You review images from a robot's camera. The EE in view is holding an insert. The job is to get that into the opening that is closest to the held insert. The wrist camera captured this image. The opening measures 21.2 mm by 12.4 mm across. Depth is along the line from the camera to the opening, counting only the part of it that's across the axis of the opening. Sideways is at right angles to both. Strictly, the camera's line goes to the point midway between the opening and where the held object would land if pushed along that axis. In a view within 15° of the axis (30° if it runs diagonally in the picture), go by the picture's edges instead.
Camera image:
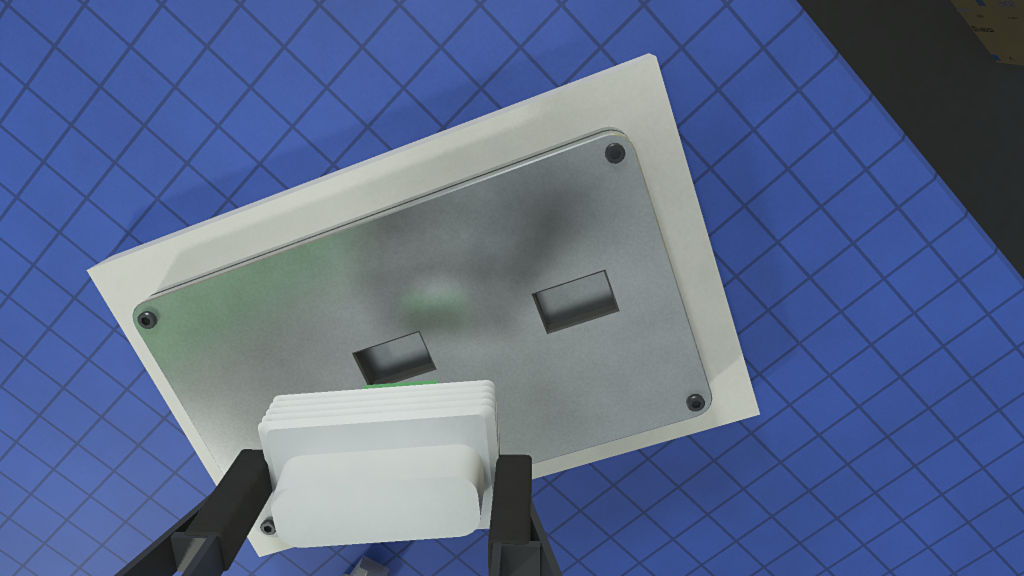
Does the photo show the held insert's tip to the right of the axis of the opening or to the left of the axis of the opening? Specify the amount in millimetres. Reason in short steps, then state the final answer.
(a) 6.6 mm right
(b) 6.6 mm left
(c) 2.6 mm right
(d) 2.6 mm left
Tip at (403, 400), opening at (394, 361)
Gap along the axis ≈ 26.3 mm
Pushed straight in, it lands at (419, 356)
Its miss has a component of 21.7 px right
Scale that way ≈ 3.31 px/mm
Offset = 21.7 / 3.31 = 6.6 mm
=> a
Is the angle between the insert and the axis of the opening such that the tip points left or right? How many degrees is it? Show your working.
Tip at (403, 400)
30 mm back along its center line: (387, 466)
If it were straight, that would be at (380, 465)
The difference has a component of 6.7 px right
At about 4.36 px/mm, that's 6.7 / 4.36 = 1.5 mm
Its back end leans asin(1.5 / 30) = 3° that way, so its tip points left
=> left, 3°
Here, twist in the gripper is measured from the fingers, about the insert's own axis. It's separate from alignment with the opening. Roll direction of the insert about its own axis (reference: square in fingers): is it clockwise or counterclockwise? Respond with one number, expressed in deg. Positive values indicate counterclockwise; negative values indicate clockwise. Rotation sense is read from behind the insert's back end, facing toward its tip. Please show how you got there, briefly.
Across its tip, its midline runs from (368, 402) to (438, 397)
Square in the fingers, that would run from (368, 400) to (439, 399)
So it's rolled about 4° counterclockwise
=> 4
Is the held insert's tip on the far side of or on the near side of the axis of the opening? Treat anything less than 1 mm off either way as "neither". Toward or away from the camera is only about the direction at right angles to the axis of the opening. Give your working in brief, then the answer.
Tip at (403, 400), opening at (394, 361)
Gap along the axis ≈ 26.3 mm
Pushed straight in, it lands at (419, 356)
Its miss has a component of 13.5 px to the near side
Scale that way ≈ 2.92 px/mm
Offset = 13.5 / 2.92 = 4.6 mm
=> near side
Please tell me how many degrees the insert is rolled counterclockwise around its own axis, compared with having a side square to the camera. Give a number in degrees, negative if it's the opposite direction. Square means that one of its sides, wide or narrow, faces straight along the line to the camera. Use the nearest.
20
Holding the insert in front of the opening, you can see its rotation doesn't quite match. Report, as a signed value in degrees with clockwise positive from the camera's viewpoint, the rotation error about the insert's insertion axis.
+16 degrees
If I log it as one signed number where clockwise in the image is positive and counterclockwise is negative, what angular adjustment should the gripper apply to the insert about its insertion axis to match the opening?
-16°
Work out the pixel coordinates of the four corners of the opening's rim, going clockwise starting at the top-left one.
(354, 354), (418, 333), (434, 368), (371, 388)
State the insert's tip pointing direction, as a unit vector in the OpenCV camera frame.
[-0.01, -0.36, 0.93]
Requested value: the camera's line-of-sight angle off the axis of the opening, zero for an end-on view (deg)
29°
